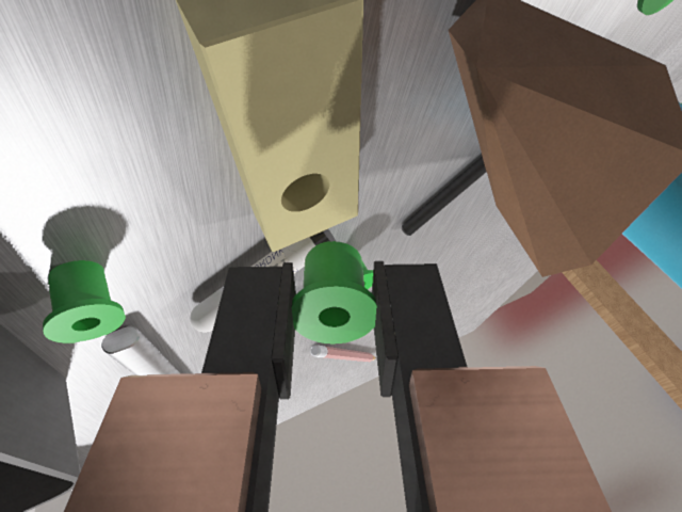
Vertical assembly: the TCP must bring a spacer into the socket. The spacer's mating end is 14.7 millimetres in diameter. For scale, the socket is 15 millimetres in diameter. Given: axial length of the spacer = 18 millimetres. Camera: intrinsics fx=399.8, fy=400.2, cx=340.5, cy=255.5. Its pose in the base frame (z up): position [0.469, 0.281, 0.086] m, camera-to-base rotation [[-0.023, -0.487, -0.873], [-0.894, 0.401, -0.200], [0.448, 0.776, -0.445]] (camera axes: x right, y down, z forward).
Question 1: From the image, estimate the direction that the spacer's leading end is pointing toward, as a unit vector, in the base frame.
[-0.32, -0.39, -0.86]

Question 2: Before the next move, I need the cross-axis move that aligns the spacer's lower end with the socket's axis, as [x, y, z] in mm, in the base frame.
[0.1, -2.9, 0.0]

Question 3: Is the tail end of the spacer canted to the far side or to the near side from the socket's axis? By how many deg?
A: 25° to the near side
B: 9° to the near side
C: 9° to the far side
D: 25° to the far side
A

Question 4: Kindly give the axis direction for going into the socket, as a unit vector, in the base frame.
[0.00, 0.00, -1.00]

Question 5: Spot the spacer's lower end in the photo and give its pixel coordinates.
[333, 263]

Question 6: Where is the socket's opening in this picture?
[305, 193]

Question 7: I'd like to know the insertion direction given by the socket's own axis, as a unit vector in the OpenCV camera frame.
[-0.45, -0.78, 0.44]

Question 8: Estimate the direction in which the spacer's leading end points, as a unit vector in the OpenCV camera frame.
[-0.03, -0.67, 0.74]

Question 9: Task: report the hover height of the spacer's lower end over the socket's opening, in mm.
23.6

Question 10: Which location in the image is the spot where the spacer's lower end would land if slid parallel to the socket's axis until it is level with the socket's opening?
[296, 197]
